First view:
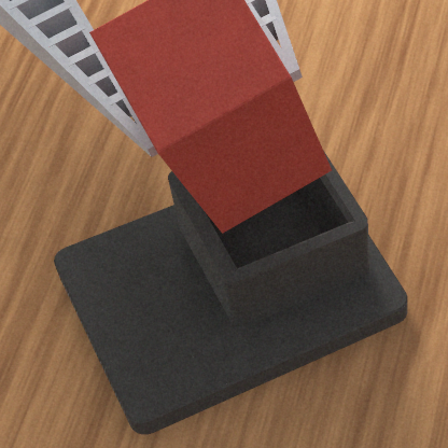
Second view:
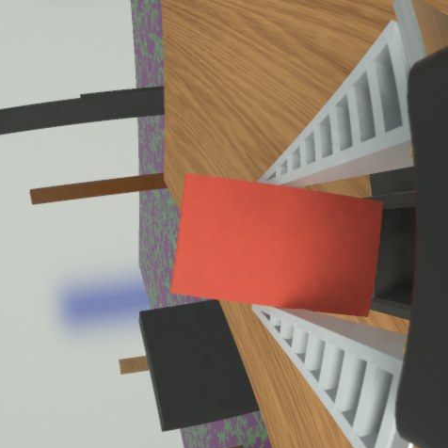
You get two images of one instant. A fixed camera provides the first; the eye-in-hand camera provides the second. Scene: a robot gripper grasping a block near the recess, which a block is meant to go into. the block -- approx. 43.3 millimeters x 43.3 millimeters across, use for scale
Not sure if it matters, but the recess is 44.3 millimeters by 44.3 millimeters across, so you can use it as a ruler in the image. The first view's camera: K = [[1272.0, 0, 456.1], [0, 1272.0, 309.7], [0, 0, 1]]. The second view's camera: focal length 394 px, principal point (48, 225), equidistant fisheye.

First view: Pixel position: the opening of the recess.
(267, 198)

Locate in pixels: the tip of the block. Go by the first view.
(247, 151)

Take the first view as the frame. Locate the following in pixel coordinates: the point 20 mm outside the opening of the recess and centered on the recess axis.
(262, 164)

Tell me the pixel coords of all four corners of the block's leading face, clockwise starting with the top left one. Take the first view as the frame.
(166, 132), (271, 73), (330, 170), (223, 232)

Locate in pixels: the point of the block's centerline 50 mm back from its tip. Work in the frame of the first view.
(214, 95)

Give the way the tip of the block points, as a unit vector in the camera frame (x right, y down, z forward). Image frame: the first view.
[0.05, 0.22, 0.97]

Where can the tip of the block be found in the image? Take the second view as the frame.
(355, 257)

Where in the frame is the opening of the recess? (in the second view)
(399, 257)

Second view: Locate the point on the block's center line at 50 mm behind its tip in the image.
(249, 243)

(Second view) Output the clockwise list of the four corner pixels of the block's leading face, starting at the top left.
(341, 210), (382, 203), (368, 315), (330, 299)

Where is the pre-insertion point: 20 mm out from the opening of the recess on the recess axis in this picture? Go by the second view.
(371, 264)

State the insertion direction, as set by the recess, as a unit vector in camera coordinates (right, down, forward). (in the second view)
[0.99, -0.13, -0.06]

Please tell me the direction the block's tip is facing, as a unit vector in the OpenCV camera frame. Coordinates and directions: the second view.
[0.94, 0.12, -0.32]

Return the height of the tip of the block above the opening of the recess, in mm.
29.9 mm

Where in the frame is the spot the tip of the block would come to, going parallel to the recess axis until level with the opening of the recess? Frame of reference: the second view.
(398, 246)

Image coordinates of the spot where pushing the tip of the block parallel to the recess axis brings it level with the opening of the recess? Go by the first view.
(255, 204)

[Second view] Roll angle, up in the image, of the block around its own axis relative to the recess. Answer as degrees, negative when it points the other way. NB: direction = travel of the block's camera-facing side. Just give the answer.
1

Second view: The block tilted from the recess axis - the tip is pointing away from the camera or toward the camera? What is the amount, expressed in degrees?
toward, 12°

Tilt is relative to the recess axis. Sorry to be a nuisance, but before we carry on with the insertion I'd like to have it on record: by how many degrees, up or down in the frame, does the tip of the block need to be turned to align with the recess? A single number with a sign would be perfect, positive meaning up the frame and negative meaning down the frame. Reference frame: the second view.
+17°

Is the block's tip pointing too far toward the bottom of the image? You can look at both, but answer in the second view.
Yes

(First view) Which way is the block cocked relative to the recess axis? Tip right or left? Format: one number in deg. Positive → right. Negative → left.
9

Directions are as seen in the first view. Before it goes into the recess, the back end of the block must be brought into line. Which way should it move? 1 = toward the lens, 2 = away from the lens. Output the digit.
2

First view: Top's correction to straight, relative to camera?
19° away from the camera.
